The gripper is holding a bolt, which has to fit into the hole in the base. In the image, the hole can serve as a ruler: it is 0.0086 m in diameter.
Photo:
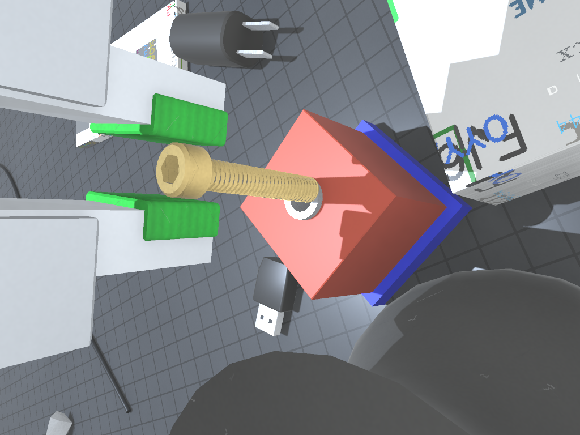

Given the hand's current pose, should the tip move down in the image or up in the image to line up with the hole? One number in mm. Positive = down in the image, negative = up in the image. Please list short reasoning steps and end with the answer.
Tip at [309, 189], hole at [300, 197]
Gap along the axis ≈ 0.2 mm
Pushed straight in, it lands at [309, 189]
Its miss has a component of 9.3 px up in the image
Scale that way ≈ 3.26 px/mm
Offset = 9.3 / 3.26 = 2.9 mm
Answer: 2.9
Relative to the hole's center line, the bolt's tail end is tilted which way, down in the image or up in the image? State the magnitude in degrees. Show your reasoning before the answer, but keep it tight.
Tip at [309, 189]
50 mm back along its center line: [171, 169]
If it were straight, that would be at [172, 165]
The difference has a component of 4.3 px down in the image
At about 4.53 px/mm, that's 4.3 / 4.53 = 0.9 mm
Its tail end leans asin(0.9 / 50) = 1° that way, so its tip points up in the image
Answer: Down, 1°
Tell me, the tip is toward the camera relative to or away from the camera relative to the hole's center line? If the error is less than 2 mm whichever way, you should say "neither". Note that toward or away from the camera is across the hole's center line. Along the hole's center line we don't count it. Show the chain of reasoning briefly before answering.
Tip at [309, 189], hole at [300, 197]
Gap along the axis ≈ 0.2 mm
Pushed straight in, it lands at [309, 189]
Its miss has a component of 7.3 px toward the camera
Scale that way ≈ 2.55 px/mm
Offset = 7.3 / 2.55 = 2.9 mm
Answer: Toward
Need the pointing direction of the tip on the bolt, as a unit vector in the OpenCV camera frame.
[0.65, 0.04, 0.76]
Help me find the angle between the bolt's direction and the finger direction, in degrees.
6°
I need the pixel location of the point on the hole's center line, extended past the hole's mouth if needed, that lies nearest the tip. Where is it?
[300, 197]
